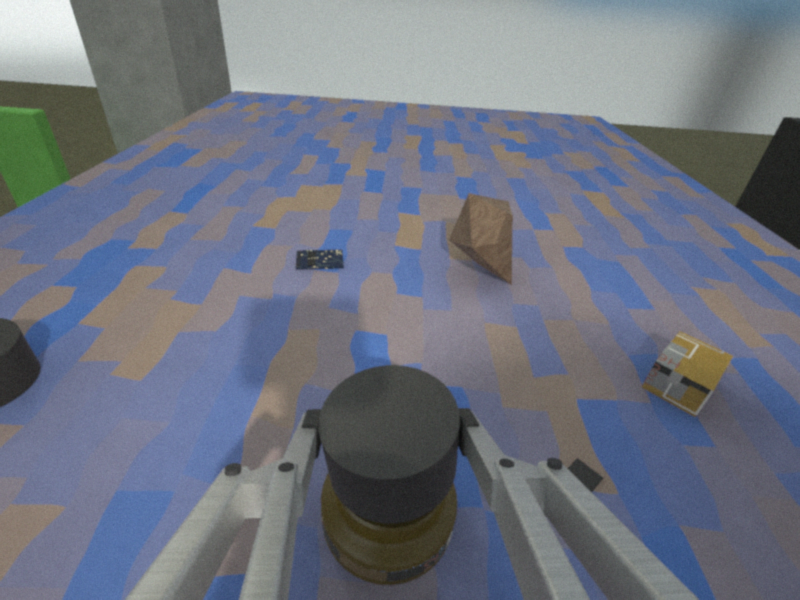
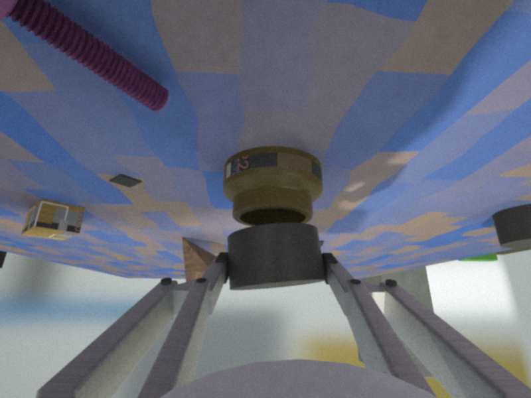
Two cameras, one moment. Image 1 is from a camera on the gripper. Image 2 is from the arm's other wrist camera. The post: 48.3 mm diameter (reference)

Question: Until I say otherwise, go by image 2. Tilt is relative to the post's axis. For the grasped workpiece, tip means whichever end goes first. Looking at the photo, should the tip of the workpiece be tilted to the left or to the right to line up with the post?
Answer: To the right.
